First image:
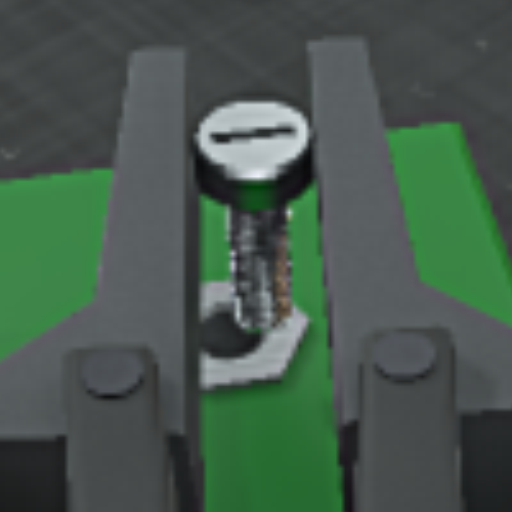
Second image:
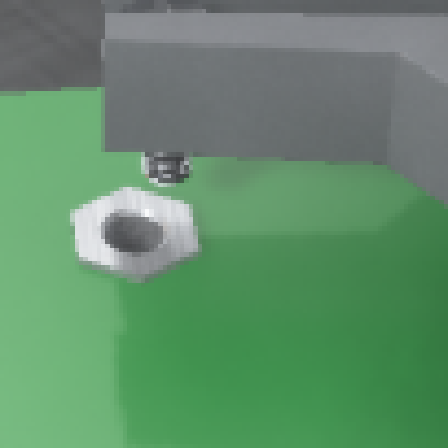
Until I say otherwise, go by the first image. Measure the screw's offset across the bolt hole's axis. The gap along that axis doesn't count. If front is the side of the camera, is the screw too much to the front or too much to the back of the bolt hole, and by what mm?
Too much to the front, 4.1 mm.

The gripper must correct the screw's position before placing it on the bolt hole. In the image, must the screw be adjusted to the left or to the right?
To the left

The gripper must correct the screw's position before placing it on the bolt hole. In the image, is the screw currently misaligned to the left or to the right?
To the right

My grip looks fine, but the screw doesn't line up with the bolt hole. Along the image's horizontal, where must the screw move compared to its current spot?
To the left of it.

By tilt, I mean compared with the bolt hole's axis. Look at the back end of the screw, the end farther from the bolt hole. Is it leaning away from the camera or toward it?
Away

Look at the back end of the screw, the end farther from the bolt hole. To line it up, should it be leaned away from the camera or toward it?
Toward it
